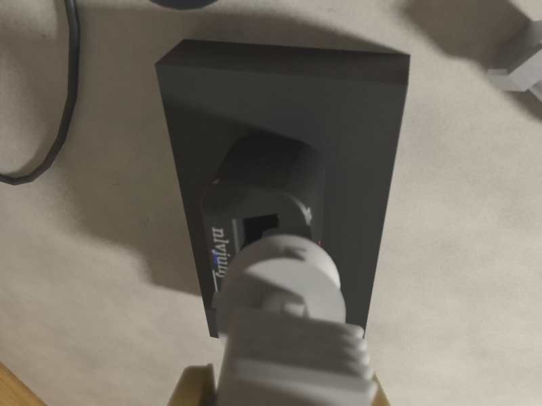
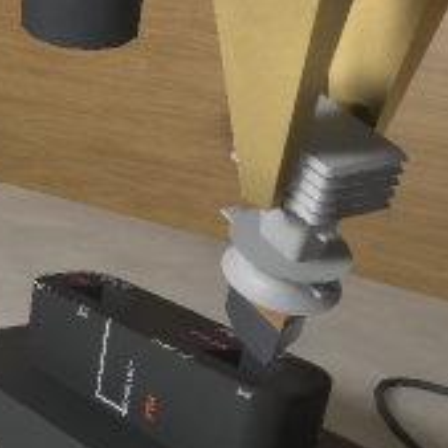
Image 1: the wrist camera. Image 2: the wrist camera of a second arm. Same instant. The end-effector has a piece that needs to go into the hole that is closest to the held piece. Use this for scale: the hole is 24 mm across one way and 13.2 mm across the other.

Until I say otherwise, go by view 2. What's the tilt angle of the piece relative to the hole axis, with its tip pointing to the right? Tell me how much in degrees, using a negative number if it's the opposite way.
-3
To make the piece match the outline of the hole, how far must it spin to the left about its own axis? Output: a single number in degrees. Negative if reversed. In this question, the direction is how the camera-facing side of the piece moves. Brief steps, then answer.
Across its tip, its midline runs from (247, 333) to (273, 362)
Matched to the hole, that would run from (243, 335) to (277, 360)
So it's rolled about 11° to the left
=> -11
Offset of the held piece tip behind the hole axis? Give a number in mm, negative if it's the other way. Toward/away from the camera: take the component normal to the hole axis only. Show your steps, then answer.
View 2: tip at (260, 347), hole at (247, 359)
View 1: tip at (279, 242), hole at (256, 241)
Let g be the gap along the axis, d the offset away from view 2's camera, and s the offset to the right in view 2
s ≈ 2.7 mm
In view 2 it looks 3.7 mm out along the axis: 0.94 g + 0.34 d = 3.7
In view 1 it looks 5.9 mm across the axis (right is positive): -0.58 d - 0.82 s = 5.9
Solving: g = 9.0 mm, d = -14.0 mm
=> -14.0
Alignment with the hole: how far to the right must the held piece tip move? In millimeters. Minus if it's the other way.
-2.7
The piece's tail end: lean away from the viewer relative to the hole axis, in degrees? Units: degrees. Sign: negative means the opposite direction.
-20
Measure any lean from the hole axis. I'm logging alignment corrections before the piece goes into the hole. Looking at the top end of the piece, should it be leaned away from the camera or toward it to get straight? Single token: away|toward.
away
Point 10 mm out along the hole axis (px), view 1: (247, 264)
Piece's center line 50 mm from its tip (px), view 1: (280, 386)
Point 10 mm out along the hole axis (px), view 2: (254, 325)
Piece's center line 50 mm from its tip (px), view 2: (308, 178)
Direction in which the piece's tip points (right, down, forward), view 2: [-0.06, 0.76, 0.65]
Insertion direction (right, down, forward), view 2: [-0.11, 0.93, 0.35]
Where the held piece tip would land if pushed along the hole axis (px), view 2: (253, 379)
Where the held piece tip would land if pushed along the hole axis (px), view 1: (287, 221)
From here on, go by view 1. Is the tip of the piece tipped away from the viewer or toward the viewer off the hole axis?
Away
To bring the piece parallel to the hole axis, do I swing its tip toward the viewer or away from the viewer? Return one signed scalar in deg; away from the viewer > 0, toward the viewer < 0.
-18
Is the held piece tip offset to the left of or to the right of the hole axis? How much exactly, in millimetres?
Right, 6.3 mm
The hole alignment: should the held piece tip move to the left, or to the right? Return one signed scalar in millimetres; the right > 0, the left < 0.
-6.3
